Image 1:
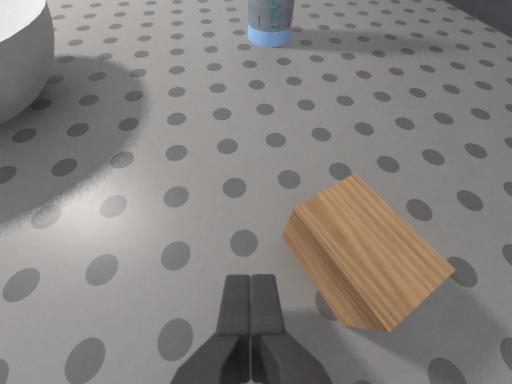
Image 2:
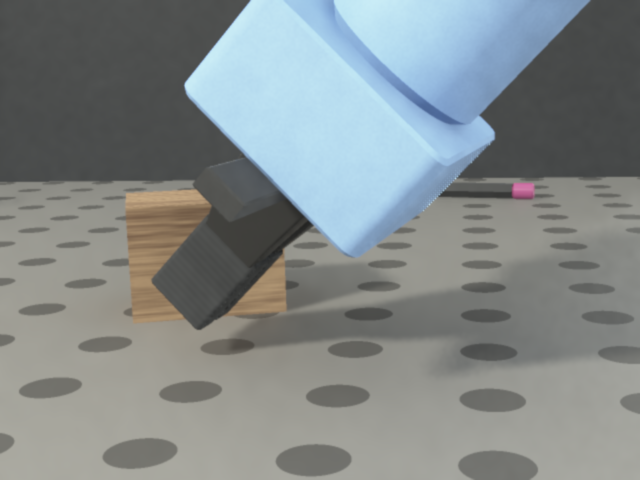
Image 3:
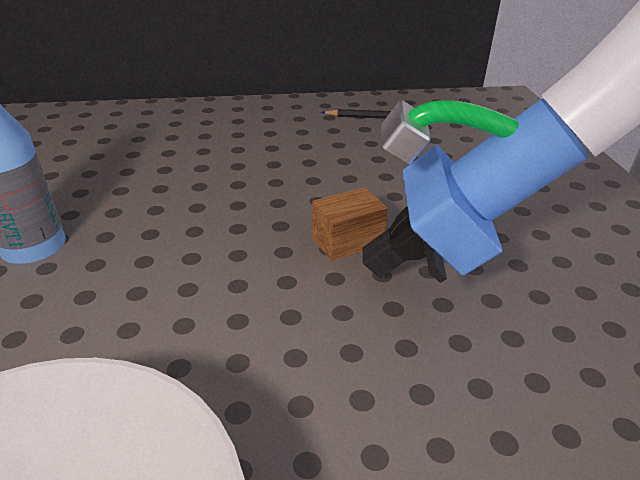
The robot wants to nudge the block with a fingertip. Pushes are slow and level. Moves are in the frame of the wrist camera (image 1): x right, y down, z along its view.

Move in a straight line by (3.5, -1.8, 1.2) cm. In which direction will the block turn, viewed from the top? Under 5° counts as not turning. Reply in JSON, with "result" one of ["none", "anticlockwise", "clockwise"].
{"result": "clockwise"}

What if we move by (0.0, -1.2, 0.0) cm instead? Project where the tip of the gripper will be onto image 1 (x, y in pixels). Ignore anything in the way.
(250, 268)

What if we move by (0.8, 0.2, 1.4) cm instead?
(266, 283)

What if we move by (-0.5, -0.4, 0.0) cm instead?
(240, 284)

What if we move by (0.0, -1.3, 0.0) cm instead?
(250, 264)
